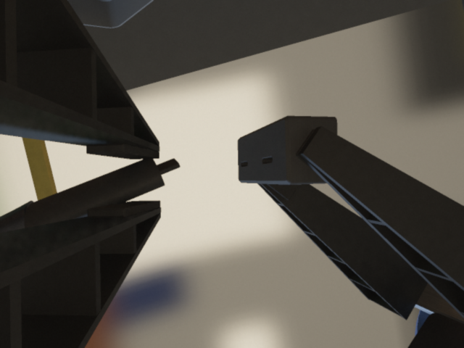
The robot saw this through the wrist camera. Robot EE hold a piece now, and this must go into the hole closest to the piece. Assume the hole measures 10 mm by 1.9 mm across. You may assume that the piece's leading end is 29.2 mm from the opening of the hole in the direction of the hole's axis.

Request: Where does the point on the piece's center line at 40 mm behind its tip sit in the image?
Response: (47, 214)

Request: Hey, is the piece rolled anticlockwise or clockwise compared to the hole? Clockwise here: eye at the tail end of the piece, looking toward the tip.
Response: clockwise

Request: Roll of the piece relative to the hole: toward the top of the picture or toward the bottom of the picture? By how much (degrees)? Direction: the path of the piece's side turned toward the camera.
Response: down, 15°

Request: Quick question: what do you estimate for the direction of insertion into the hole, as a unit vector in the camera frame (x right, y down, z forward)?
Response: [0.97, -0.02, 0.24]

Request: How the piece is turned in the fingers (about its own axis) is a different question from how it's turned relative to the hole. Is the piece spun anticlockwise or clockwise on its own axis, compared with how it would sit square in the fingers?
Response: clockwise

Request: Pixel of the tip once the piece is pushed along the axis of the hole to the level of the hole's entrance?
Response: (265, 161)

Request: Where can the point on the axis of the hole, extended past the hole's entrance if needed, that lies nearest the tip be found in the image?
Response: (177, 161)

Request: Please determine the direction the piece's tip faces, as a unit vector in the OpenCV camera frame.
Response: [0.90, -0.38, 0.23]

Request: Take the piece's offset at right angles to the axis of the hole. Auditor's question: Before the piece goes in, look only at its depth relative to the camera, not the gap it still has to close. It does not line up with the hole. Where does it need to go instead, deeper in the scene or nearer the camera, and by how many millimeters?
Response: Nearer the camera, 1.6 mm

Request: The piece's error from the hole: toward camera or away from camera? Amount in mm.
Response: Away from camera, 1.6 mm.

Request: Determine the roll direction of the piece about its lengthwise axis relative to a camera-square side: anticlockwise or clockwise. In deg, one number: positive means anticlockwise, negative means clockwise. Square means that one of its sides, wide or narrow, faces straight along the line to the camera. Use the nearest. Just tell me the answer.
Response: -14

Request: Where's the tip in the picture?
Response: (177, 162)

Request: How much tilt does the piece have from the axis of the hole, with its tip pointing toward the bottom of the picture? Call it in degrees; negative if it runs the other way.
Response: -21

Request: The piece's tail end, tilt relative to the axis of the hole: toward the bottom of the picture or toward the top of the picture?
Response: down

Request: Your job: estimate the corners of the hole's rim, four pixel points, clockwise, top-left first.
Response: (262, 158), (272, 156), (272, 162), (262, 163)
